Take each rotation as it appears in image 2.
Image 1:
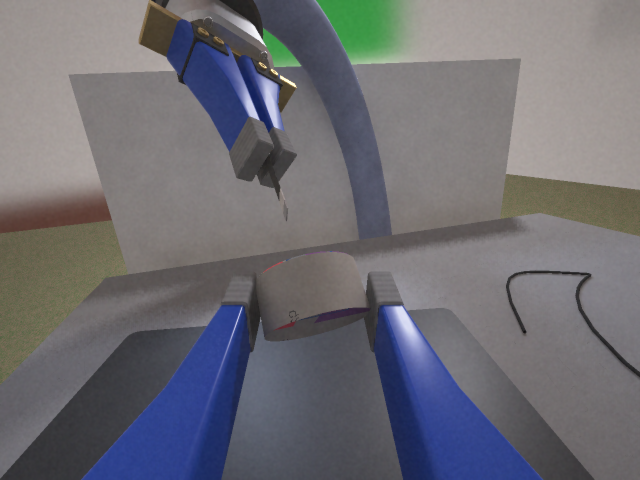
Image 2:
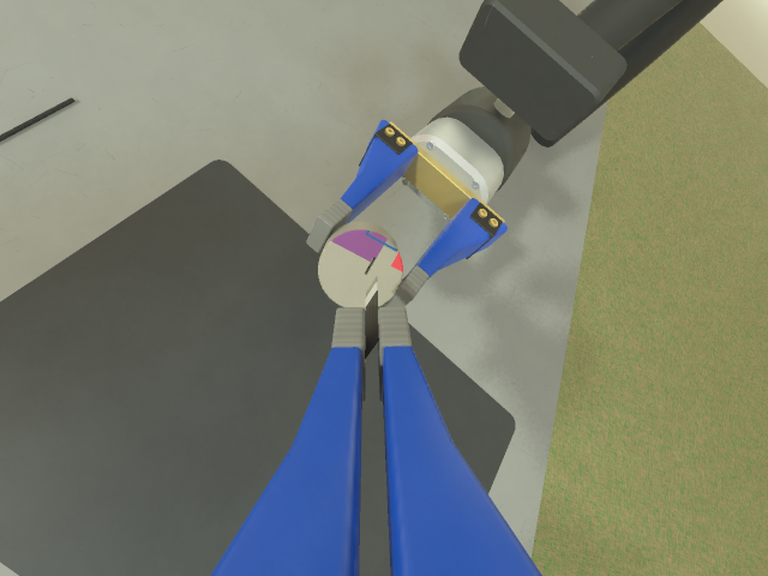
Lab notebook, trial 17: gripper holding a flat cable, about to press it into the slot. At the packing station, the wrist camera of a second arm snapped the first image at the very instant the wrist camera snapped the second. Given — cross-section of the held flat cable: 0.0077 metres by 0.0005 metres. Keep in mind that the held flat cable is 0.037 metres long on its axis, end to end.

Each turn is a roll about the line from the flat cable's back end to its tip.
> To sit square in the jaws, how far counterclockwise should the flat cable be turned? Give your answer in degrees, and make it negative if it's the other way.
30
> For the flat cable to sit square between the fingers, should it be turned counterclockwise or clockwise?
counterclockwise
